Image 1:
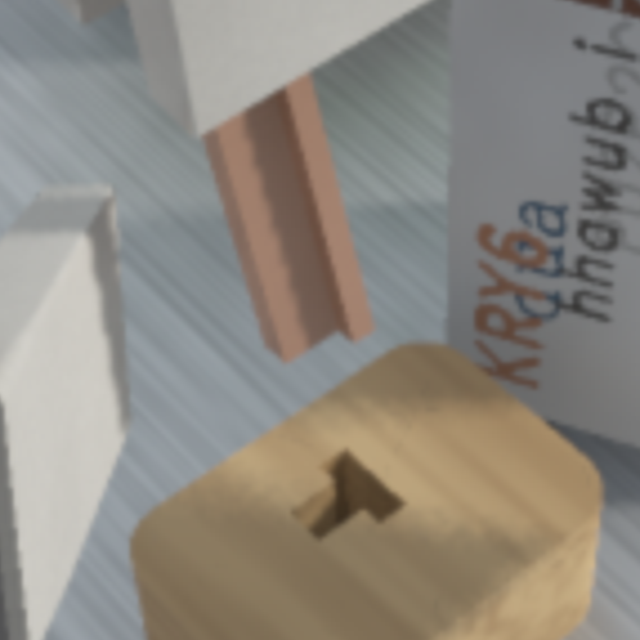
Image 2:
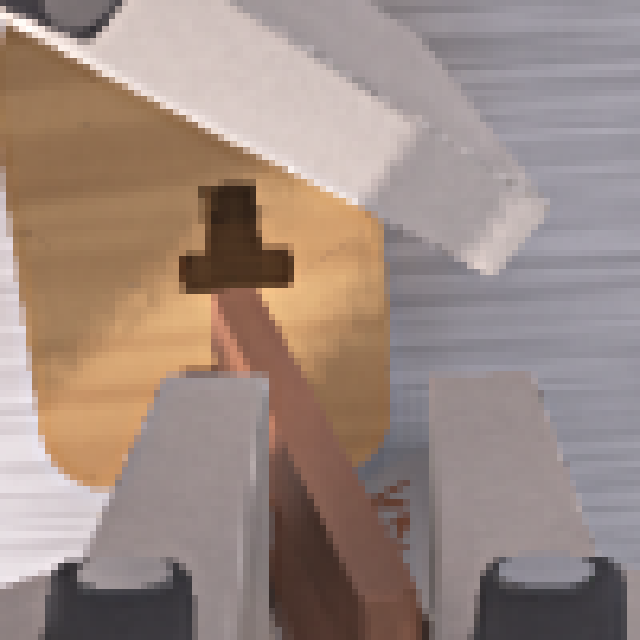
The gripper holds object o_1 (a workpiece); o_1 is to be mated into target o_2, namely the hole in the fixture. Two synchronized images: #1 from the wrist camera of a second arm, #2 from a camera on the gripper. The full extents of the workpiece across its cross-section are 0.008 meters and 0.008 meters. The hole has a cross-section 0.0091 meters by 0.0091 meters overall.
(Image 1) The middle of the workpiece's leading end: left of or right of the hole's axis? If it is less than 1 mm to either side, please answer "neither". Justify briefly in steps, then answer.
Tip at (313, 335), hole at (340, 501)
Gap along the axis ≈ 23.9 mm
Pushed straight in, it lands at (323, 498)
Its miss has a component of 16.9 px left
Scale that way ≈ 10.46 px/mm
Offset = 16.9 / 10.46 = 1.6 mm
Final answer: left
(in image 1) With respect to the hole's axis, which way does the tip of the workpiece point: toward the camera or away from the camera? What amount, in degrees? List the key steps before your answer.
Tip at (313, 335)
20 mm back along its center line: (262, 154)
If it were straight, that would be at (304, 171)
The difference has a component of 22.8 px away from the camera
At about 8.69 px/mm, that's 22.8 / 8.69 = 2.6 mm
Its tail end leans asin(2.6 / 20) = 7° that way, so its tip points toward the camera
Final answer: toward, 7 degrees
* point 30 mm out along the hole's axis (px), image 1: (329, 291)
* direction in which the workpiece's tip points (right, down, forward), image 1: [0.17, 0.74, 0.65]
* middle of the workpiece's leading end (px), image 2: (234, 340)
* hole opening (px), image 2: (232, 237)
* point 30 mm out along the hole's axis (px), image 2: (212, 389)
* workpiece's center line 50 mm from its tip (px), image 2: (370, 620)
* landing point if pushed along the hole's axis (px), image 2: (248, 224)
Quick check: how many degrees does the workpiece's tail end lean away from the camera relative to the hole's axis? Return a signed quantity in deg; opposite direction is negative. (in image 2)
-5
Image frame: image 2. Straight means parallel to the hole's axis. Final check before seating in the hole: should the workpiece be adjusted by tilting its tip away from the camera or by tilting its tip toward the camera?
It should be adjusted by tilting its tip 5° toward the camera.
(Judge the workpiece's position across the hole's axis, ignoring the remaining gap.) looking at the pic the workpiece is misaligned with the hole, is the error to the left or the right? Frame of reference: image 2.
to the right
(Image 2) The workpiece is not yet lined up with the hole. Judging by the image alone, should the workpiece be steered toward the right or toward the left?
Toward the left
